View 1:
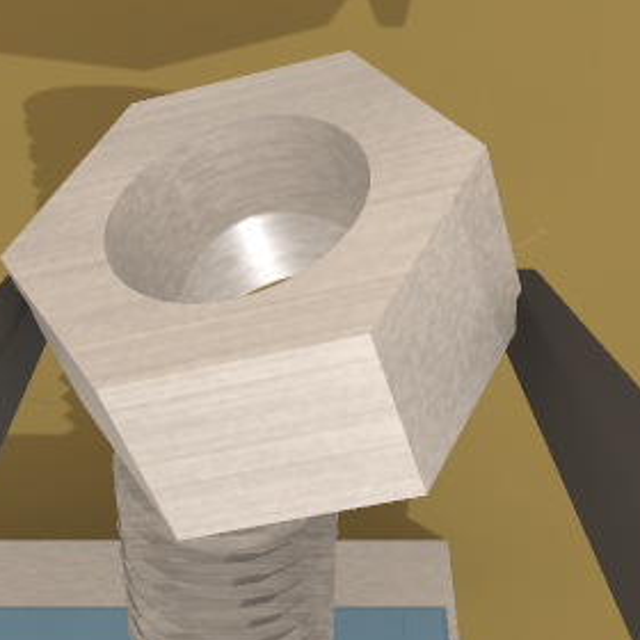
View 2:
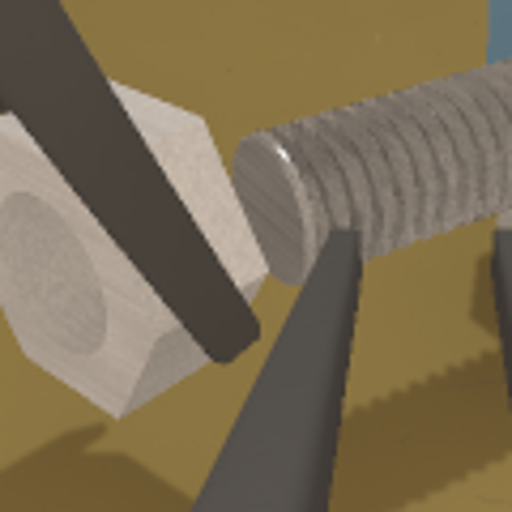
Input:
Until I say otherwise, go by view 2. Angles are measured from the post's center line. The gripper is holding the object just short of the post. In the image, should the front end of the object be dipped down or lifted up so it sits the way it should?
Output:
down

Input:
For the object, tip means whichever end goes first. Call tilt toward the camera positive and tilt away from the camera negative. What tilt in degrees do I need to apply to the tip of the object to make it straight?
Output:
+14°

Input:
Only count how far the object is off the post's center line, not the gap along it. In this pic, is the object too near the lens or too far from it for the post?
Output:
Too far

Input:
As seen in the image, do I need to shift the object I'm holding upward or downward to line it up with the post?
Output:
downward

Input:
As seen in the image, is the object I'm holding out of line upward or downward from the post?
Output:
upward

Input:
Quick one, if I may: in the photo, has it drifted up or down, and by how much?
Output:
Up, 3.5 mm
